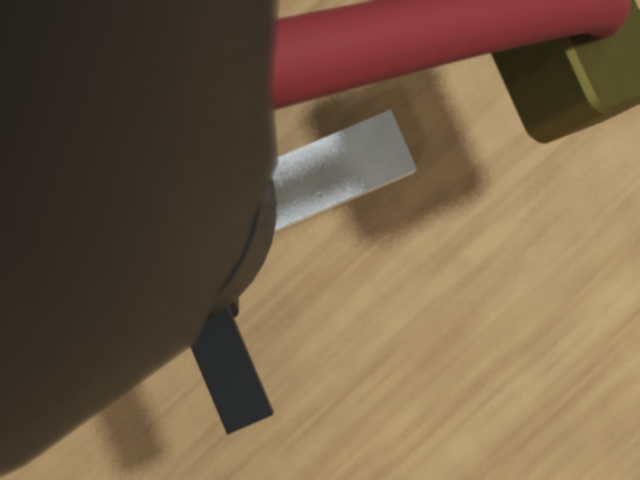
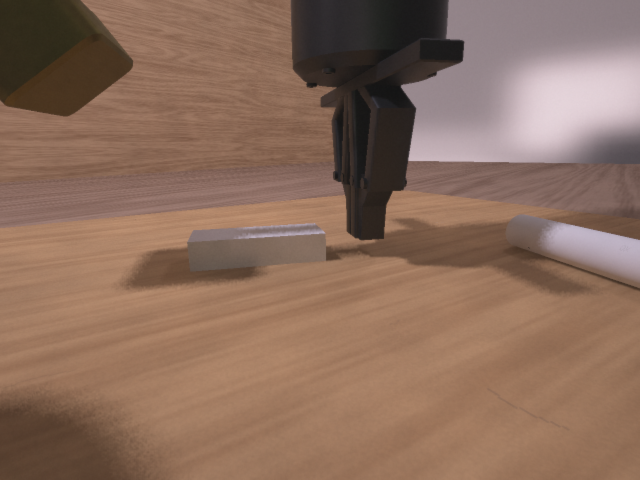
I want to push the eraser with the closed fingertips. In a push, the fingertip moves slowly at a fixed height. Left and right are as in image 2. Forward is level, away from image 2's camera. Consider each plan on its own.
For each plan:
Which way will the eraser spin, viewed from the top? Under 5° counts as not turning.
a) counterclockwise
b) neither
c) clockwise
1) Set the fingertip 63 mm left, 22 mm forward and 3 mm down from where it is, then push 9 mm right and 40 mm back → a
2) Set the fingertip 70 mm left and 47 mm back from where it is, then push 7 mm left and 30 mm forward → c
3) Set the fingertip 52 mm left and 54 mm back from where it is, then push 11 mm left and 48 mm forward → c
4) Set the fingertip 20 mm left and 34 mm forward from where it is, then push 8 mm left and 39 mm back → c
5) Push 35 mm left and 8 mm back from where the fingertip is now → b
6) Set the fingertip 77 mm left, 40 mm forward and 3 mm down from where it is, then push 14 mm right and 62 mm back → a
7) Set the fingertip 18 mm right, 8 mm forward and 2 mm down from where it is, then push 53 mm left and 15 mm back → b
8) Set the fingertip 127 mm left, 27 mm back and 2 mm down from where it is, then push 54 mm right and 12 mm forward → b
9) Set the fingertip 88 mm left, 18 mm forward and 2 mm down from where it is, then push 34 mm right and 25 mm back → a
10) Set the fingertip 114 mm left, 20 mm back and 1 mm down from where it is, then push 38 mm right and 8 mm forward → b
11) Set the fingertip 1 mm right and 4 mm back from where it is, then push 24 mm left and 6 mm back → b
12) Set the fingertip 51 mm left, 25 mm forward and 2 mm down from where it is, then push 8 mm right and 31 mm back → c
